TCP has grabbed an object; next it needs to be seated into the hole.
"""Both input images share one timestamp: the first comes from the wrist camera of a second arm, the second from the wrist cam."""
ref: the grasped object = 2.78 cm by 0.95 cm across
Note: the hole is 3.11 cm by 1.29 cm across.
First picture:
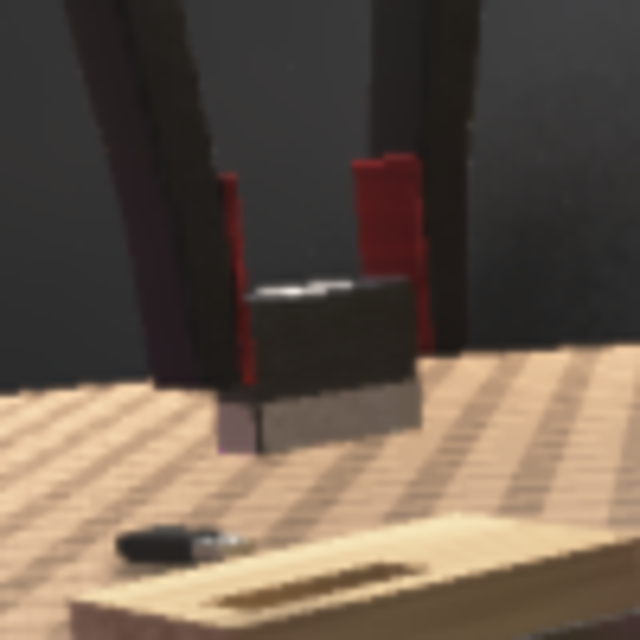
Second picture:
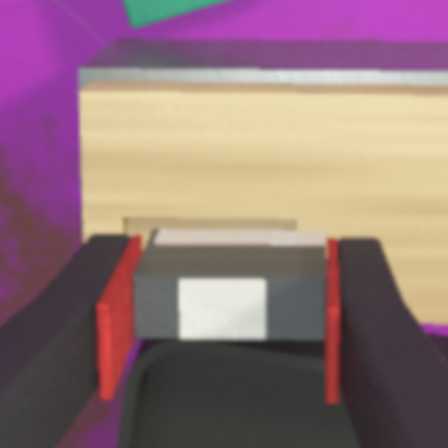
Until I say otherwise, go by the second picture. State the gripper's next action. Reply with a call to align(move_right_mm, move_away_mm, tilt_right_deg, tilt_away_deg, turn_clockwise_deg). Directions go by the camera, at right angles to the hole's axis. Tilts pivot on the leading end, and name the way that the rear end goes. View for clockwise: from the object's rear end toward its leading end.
align(-5.0, 7.1, -1, -1, 0)
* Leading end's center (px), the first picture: (322, 441)
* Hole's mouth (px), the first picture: (319, 585)
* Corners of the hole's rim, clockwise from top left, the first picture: (197, 602), (383, 561), (439, 569), (251, 612)
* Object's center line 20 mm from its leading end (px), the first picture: (310, 297)
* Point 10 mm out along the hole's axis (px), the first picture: (312, 513)
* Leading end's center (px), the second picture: (238, 257)
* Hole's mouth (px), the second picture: (209, 252)
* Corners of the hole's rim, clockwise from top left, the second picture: (122, 216), (296, 218), (296, 287), (124, 285)
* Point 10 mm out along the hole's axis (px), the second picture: (203, 271)
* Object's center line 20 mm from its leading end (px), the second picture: (229, 305)
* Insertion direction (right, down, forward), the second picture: [0.02, -0.17, 0.99]
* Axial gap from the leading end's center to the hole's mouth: 18.5 mm
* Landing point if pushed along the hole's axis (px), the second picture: (246, 222)
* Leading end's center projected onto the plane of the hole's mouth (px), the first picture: (334, 573)
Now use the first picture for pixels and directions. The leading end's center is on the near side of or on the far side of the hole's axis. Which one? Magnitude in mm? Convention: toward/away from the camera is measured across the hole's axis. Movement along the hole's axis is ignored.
Far side, 8.4 mm
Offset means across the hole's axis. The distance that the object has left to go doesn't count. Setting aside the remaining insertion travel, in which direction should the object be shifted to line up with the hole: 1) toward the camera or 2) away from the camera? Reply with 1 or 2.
1
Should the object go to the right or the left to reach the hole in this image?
The left
